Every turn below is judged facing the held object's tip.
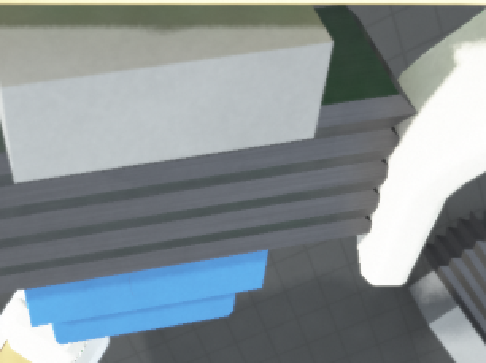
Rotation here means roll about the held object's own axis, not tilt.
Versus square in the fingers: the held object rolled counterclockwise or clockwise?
clockwise
